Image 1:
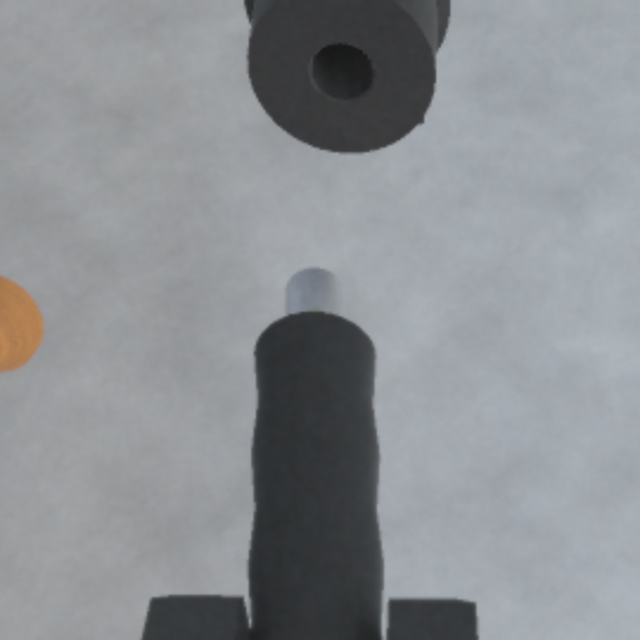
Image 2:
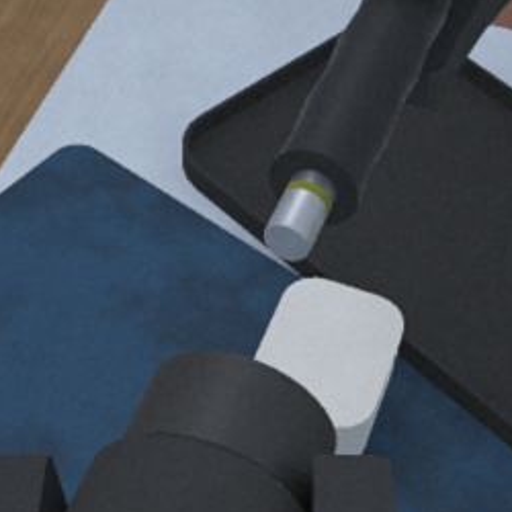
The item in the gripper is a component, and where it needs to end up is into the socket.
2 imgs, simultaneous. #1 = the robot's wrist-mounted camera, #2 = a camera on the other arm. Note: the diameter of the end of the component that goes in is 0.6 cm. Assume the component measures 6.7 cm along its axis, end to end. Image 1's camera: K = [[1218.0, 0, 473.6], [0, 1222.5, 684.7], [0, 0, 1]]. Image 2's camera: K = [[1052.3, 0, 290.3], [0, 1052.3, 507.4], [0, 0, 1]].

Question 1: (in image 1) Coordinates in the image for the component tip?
[315, 290]

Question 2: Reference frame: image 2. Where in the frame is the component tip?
[286, 243]

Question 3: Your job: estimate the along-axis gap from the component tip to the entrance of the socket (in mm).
28 mm

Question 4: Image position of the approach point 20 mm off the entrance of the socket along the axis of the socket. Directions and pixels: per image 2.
[299, 286]

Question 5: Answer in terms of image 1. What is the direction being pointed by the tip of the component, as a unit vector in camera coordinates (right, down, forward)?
[-0.07, -0.86, 0.51]

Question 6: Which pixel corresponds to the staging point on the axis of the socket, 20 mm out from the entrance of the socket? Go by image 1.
[332, 202]

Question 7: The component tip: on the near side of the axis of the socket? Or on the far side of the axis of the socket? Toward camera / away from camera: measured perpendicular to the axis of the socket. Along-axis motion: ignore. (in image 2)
far side

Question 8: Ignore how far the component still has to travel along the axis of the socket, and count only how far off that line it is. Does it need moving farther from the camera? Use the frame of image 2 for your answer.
No.

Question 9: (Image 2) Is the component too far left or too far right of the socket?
left

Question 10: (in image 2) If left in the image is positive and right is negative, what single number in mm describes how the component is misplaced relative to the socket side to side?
+3 mm

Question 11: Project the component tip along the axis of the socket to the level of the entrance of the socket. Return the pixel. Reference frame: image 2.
[206, 419]

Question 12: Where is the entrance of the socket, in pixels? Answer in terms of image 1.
[342, 73]

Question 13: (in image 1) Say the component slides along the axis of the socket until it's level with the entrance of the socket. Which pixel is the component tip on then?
[330, 106]

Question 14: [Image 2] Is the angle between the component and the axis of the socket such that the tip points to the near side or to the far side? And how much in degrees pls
far side, 5°

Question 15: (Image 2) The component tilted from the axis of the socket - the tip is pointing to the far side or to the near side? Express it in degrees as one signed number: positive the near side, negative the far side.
-5

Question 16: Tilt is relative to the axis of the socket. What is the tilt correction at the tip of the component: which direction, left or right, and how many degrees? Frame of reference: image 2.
Right, 2°

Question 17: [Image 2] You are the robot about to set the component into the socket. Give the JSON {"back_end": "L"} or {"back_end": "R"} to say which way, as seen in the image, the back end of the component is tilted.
{"back_end": "R"}

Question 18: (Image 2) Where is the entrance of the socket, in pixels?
[242, 419]

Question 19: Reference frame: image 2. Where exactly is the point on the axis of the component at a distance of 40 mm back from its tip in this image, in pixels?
[389, 37]

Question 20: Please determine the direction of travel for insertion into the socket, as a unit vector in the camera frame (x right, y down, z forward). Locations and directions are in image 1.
[0.00, -0.89, 0.46]
